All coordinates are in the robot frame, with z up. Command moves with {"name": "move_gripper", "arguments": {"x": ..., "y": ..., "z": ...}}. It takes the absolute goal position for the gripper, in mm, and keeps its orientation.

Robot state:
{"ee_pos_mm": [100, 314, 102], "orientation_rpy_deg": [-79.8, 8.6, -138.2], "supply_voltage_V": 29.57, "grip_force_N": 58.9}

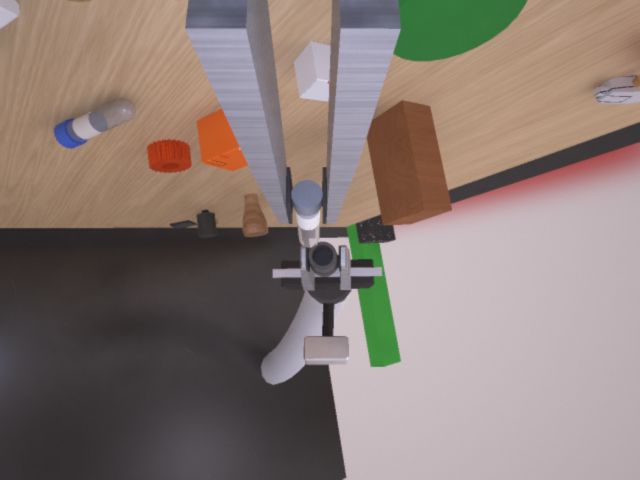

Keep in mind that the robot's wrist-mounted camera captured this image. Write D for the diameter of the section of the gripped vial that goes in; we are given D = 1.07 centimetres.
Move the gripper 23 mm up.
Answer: {"name": "move_gripper", "arguments": {"x": 100, "y": 314, "z": 125}}
